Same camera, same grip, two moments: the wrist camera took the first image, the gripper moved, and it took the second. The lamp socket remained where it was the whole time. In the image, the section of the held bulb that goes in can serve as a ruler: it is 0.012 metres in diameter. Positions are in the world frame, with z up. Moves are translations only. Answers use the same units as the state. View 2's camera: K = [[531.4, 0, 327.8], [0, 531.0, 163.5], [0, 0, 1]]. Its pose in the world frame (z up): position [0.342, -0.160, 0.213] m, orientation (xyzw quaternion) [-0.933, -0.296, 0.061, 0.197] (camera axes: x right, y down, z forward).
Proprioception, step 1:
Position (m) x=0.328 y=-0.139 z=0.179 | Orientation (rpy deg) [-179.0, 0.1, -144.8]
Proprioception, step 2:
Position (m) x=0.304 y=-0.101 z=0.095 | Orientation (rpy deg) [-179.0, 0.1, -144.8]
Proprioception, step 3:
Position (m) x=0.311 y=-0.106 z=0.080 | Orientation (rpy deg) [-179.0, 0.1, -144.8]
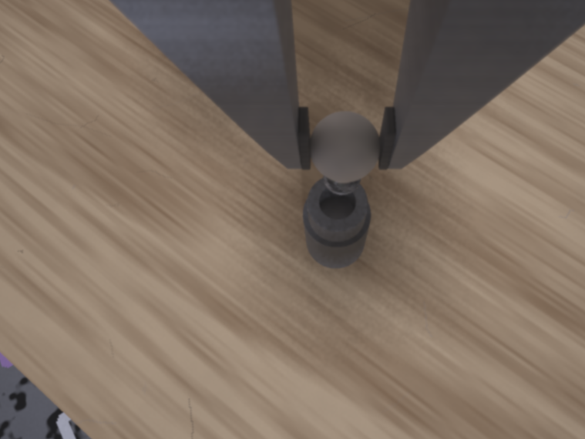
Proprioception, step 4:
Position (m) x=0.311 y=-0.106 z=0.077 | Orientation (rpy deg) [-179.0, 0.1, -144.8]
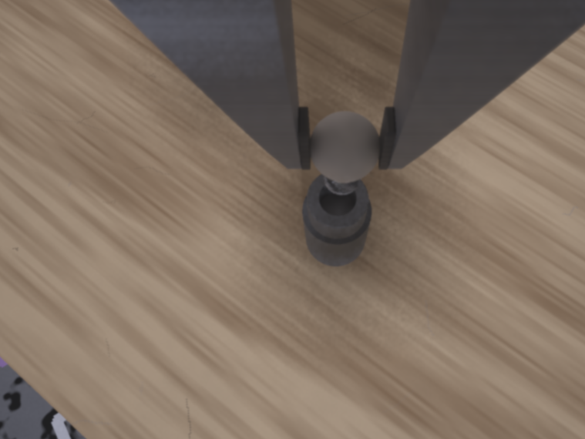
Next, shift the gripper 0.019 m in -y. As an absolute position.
x=0.311 y=-0.125 z=0.077

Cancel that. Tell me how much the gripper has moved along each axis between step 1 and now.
x=-0.017 y=0.033 z=-0.102
